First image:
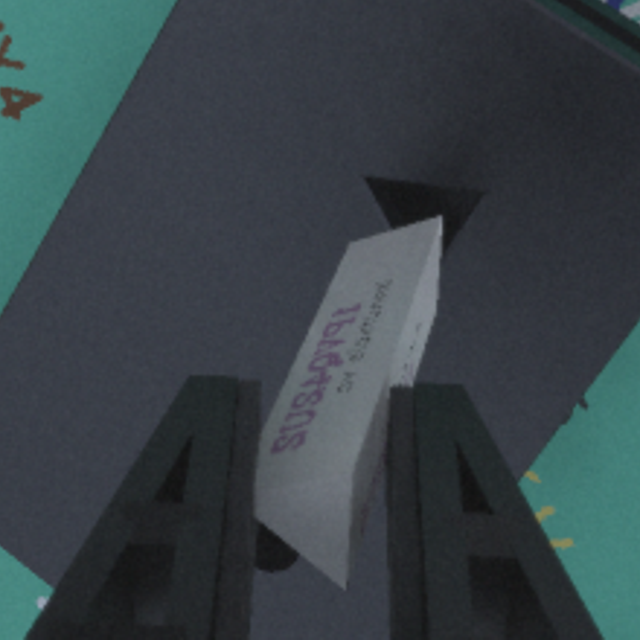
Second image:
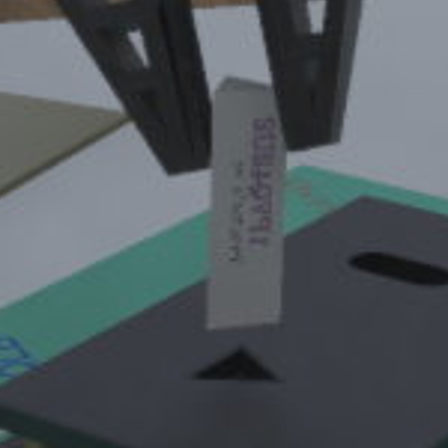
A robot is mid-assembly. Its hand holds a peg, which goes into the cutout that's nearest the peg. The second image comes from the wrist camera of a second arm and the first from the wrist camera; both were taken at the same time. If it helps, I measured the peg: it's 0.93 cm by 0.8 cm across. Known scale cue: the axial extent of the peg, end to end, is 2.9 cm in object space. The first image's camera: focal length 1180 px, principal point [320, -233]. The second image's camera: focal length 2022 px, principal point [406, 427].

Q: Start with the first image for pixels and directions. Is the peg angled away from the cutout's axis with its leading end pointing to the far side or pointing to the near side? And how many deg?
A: near side, 5°

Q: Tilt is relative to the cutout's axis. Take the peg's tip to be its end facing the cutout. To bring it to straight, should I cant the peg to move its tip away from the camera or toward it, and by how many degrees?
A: Tip away from the camera, 5°

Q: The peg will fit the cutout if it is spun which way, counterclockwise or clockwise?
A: clockwise

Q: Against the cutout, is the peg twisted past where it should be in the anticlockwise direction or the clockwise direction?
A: anticlockwise

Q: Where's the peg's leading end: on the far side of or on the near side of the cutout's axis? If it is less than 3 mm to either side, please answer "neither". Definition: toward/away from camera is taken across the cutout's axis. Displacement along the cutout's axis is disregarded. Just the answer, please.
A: neither
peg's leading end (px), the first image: [409, 256]
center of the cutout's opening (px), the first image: [422, 220]
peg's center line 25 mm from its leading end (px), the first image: [325, 477]
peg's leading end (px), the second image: [235, 318]
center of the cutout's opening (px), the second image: [236, 367]
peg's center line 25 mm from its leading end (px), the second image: [242, 115]
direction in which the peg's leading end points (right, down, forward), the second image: [-0.06, 0.92, 0.38]
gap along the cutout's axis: 6.6 mm
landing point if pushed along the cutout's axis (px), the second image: [235, 368]
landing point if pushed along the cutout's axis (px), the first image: [423, 218]
